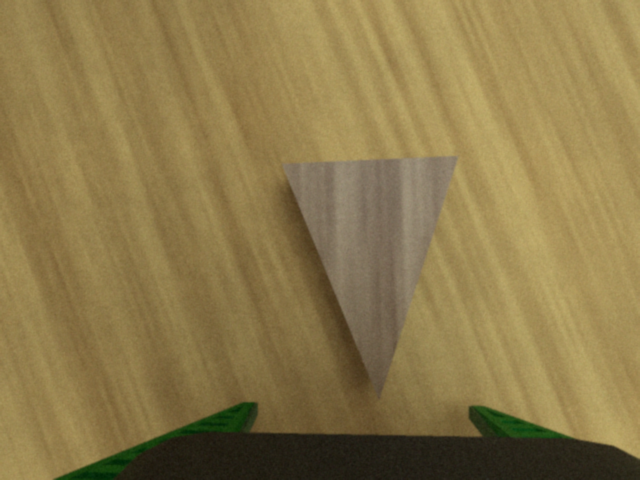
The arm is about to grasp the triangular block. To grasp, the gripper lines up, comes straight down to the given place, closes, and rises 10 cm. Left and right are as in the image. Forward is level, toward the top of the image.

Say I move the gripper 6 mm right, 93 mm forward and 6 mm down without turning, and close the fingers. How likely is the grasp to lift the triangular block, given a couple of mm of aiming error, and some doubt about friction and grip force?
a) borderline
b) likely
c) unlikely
a

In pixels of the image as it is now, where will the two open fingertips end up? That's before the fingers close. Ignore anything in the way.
[276, 166] and [476, 164]
